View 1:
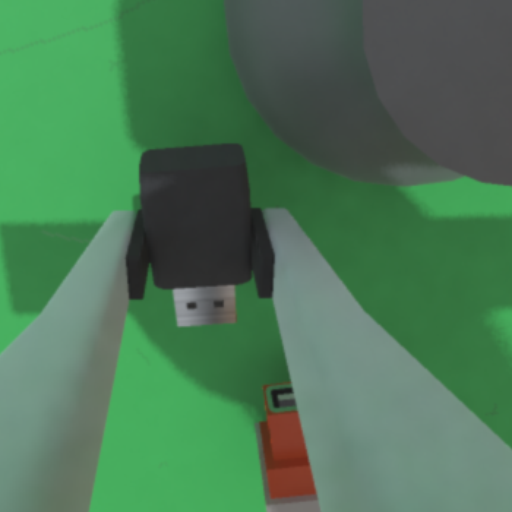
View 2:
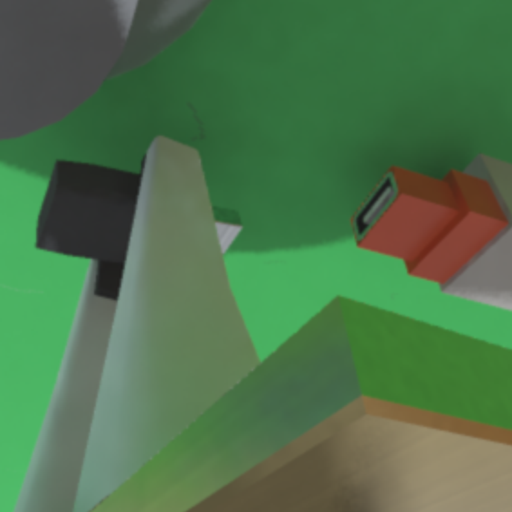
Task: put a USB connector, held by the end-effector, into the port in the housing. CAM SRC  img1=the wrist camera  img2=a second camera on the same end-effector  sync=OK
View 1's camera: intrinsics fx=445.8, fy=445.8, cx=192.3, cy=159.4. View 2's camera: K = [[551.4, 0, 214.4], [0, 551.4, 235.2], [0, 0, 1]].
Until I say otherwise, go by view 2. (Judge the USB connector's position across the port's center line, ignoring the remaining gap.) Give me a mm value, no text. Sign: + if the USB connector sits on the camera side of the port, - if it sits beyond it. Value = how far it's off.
-10.5
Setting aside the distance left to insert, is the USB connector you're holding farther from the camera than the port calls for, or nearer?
Farther
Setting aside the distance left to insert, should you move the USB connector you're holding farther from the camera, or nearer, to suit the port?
Nearer
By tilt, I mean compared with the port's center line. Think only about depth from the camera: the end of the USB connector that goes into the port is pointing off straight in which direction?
Away from the camera
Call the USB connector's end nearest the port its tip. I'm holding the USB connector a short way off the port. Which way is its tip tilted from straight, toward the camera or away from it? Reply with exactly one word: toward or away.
away
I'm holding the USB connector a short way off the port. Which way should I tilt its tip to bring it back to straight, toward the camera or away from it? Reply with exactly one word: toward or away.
toward
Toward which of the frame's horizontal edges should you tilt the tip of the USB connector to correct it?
Toward the bottom edge
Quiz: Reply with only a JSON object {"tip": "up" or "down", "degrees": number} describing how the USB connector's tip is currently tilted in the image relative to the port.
{"tip": "up", "degrees": 3.3}
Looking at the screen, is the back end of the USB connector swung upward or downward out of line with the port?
downward
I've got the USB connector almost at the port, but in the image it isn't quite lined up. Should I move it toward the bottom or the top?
top
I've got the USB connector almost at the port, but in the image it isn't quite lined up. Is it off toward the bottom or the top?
bottom
